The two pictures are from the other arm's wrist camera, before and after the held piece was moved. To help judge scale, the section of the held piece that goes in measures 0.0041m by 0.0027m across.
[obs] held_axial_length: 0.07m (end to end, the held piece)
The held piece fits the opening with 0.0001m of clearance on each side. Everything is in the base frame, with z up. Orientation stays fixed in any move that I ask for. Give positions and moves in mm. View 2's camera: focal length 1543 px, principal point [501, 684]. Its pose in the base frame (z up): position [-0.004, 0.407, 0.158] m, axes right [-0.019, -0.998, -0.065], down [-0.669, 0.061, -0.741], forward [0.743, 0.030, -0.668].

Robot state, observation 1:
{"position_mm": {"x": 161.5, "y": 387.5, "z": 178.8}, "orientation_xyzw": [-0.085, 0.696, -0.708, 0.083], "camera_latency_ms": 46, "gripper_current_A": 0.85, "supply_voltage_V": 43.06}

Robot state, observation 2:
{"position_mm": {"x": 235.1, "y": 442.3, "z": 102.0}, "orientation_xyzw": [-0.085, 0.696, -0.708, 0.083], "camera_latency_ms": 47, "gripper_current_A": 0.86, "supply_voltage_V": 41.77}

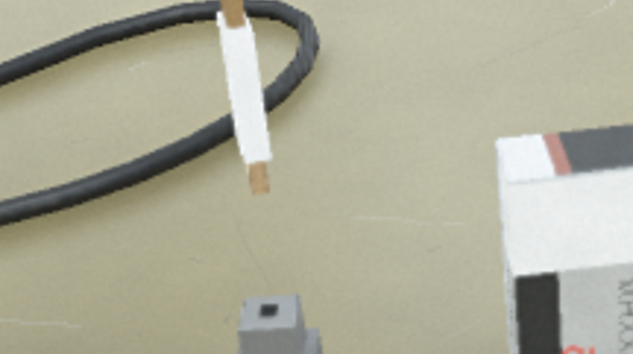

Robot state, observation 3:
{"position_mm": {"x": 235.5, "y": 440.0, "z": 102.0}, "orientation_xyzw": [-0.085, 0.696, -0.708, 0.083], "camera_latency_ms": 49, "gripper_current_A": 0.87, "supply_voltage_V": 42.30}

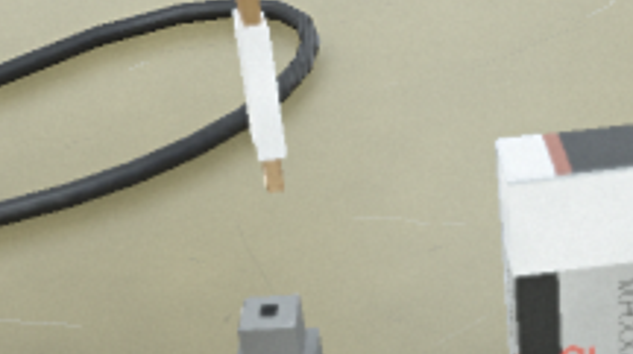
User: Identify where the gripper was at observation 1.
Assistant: {"x": 161.5, "y": 387.5, "z": 178.8}
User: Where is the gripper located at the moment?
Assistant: {"x": 235.5, "y": 440.0, "z": 102.0}
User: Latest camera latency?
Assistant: 49 ms
